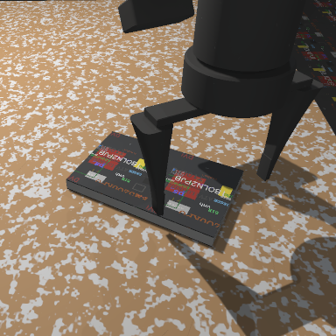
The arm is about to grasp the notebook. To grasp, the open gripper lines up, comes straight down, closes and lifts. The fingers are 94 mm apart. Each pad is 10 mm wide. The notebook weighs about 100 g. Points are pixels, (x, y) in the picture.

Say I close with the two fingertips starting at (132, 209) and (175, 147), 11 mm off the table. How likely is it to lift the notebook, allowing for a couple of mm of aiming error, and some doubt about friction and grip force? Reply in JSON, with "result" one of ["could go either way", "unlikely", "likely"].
{"result": "could go either way"}
